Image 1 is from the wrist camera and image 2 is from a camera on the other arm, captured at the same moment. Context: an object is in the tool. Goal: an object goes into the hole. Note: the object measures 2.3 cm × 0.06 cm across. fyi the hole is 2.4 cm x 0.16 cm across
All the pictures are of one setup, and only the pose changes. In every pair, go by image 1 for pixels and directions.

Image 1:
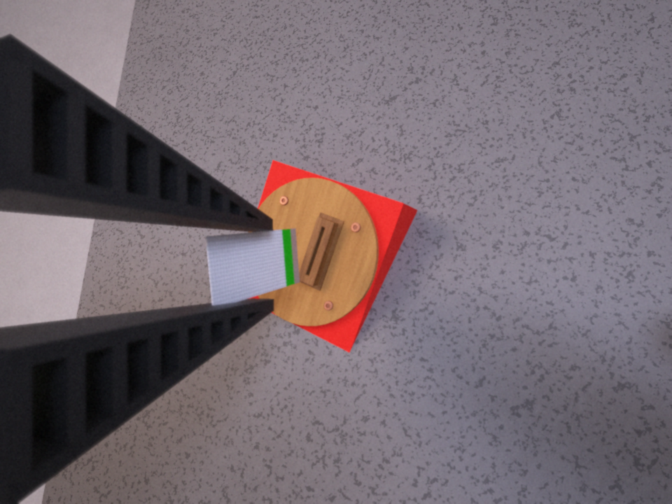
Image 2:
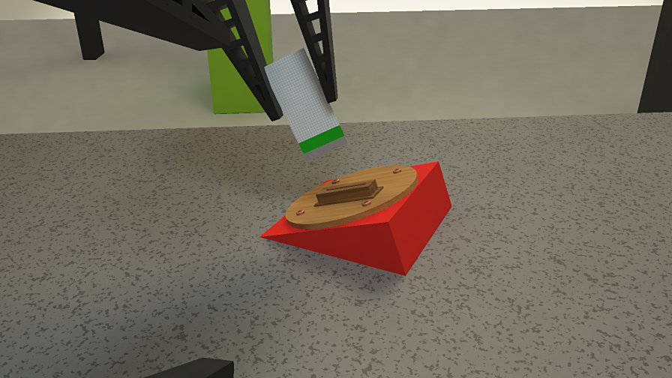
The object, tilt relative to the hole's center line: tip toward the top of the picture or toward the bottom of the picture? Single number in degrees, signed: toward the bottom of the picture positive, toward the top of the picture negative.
-6.9

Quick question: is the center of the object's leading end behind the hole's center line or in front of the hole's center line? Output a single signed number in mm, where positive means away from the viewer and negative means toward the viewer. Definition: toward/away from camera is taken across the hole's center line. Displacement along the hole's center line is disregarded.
-2.3

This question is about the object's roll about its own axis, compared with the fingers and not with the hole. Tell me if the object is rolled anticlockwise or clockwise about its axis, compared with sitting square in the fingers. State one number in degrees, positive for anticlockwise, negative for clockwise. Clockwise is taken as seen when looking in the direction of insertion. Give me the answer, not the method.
-0.2

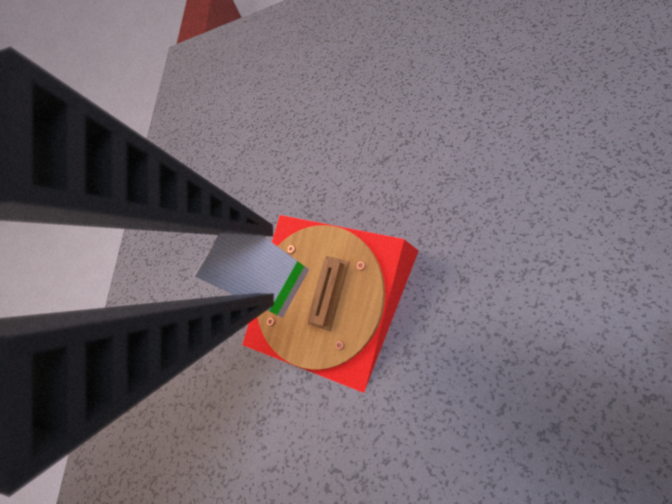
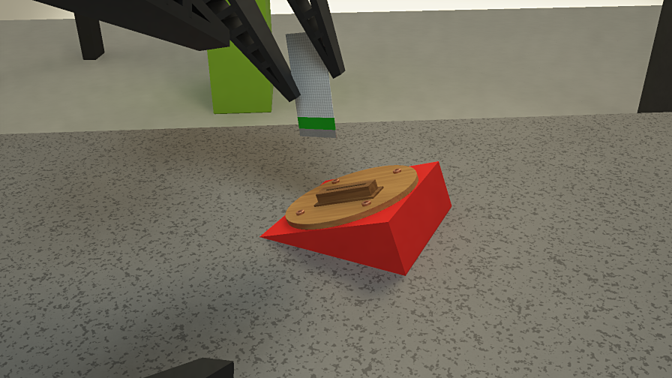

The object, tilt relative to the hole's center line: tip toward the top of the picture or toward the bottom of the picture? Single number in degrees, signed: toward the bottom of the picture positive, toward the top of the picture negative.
+11.1

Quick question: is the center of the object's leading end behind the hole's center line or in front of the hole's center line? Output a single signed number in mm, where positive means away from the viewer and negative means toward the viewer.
-3.1

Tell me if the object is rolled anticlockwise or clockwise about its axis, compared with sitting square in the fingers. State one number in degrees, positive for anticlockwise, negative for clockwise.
-21.8

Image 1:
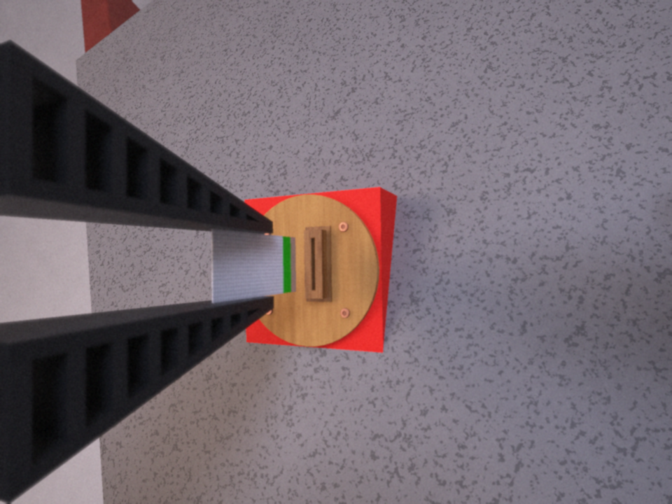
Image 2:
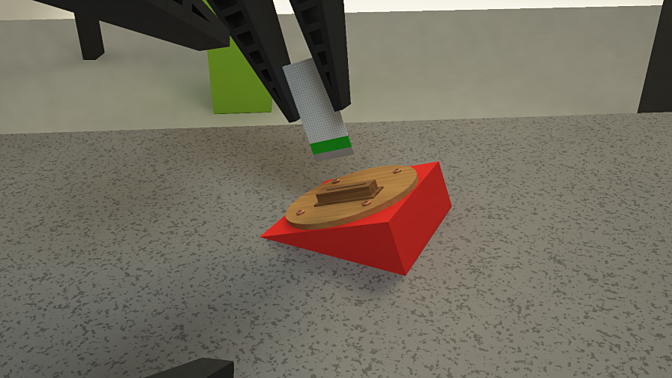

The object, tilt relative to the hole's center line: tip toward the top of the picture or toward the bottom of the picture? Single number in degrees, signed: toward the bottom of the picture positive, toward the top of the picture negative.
0.0

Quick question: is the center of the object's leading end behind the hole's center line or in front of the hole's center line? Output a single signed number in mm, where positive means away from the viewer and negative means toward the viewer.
0.0

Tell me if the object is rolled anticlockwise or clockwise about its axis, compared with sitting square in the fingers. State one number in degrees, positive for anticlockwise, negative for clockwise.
0.0
